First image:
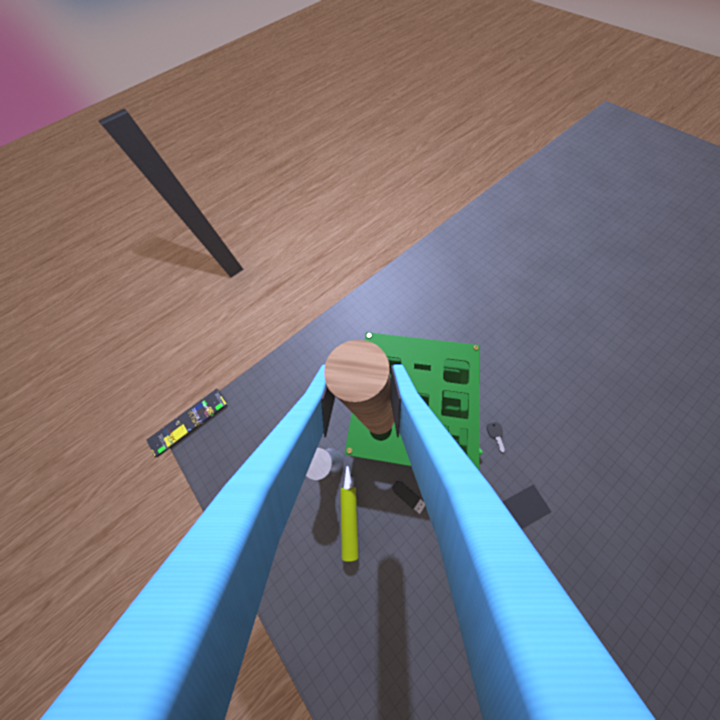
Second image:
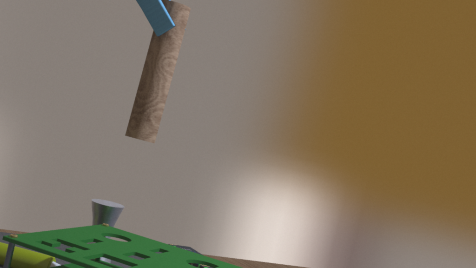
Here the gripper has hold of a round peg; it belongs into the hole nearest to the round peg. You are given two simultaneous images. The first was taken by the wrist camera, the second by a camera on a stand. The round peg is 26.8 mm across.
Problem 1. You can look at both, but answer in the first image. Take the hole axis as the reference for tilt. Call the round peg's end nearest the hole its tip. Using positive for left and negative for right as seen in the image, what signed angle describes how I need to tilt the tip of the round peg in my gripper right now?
4°
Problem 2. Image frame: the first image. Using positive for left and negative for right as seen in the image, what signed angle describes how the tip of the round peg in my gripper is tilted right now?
-4°
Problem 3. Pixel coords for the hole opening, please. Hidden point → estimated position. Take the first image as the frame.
(380, 429)
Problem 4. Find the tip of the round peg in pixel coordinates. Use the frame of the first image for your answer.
(378, 418)
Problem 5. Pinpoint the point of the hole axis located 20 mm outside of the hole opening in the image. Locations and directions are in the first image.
(380, 427)
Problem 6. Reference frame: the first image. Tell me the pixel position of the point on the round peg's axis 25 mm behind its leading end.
(376, 412)
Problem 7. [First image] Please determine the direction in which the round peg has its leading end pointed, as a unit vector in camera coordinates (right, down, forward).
[0.12, 0.35, 0.93]
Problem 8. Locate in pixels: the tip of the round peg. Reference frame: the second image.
(139, 139)
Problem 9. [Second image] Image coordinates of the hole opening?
(116, 237)
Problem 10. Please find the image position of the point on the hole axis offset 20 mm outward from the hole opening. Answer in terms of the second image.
(121, 215)
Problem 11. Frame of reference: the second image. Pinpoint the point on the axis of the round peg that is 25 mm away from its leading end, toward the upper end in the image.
(147, 112)
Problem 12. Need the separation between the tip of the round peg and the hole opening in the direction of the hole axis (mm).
89
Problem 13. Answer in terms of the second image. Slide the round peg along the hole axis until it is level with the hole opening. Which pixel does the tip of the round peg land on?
(116, 237)
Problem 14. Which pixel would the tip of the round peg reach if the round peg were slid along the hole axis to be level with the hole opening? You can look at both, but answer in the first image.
(379, 428)
